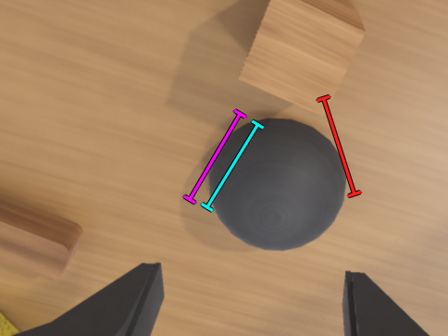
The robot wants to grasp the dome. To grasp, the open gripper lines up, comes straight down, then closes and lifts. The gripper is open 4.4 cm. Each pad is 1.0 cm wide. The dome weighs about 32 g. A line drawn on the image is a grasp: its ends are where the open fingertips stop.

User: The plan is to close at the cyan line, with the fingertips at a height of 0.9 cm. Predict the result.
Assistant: A finger hits the dome on the way in.
